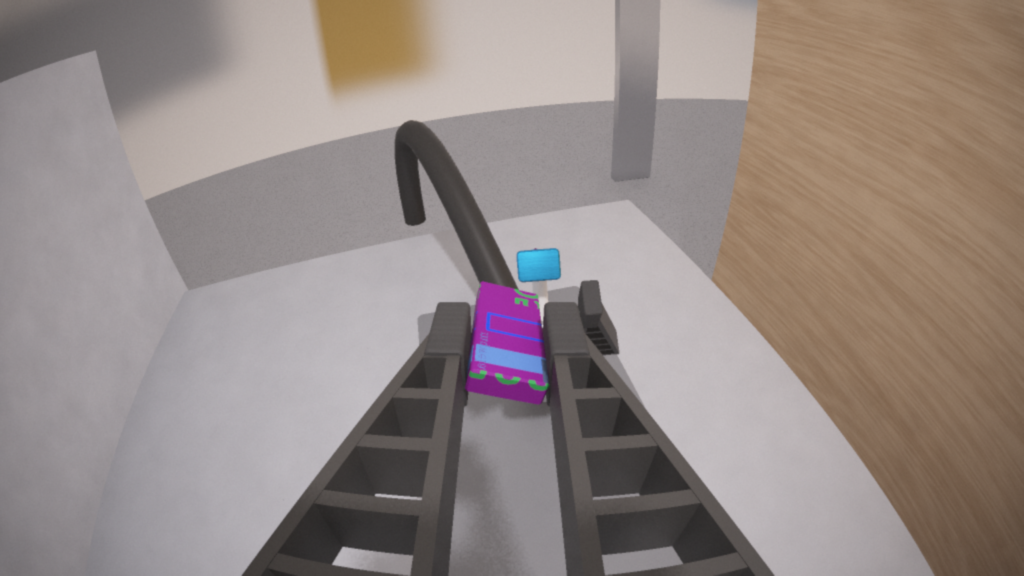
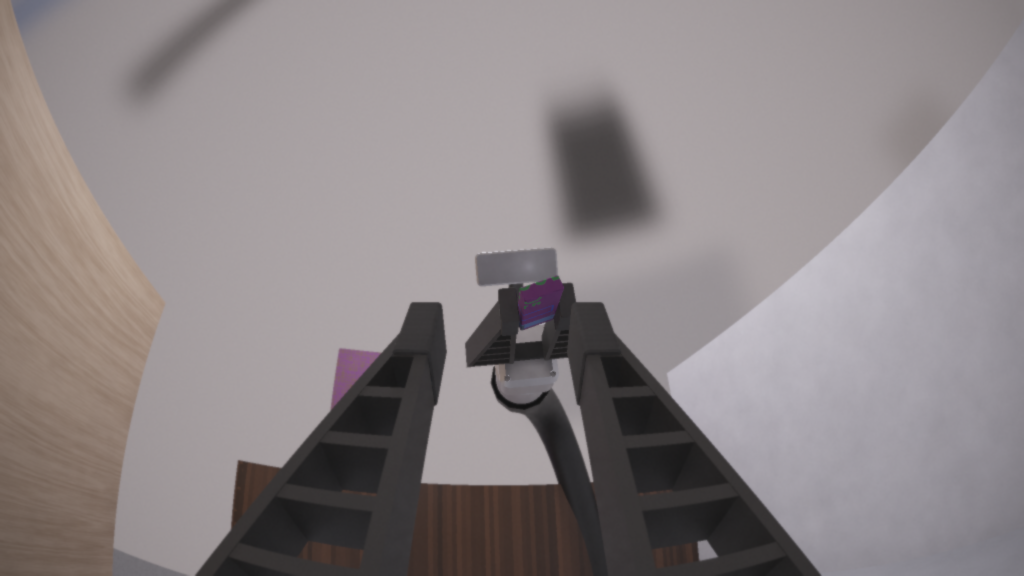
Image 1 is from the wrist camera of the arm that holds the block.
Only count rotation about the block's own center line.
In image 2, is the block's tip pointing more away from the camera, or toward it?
Toward

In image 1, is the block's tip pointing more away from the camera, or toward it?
Away

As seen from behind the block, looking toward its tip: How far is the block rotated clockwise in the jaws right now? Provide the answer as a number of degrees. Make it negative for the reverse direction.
15
